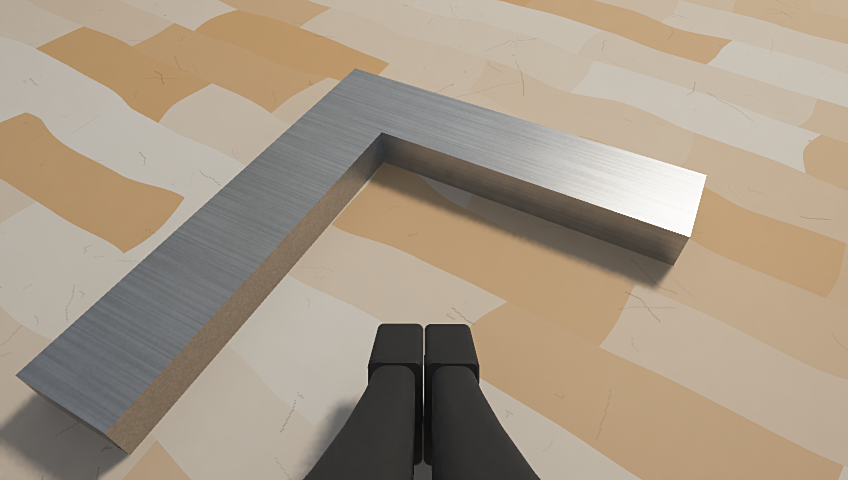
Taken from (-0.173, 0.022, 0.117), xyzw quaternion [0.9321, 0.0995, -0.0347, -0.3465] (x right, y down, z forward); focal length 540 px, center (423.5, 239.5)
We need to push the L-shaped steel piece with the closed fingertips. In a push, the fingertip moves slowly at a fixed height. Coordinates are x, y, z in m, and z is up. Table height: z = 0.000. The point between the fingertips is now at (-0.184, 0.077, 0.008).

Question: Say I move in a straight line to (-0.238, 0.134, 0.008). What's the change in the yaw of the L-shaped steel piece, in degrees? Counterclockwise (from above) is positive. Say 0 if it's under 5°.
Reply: -21

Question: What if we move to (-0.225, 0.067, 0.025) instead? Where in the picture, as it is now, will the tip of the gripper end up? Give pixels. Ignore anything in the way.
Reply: (207, 331)
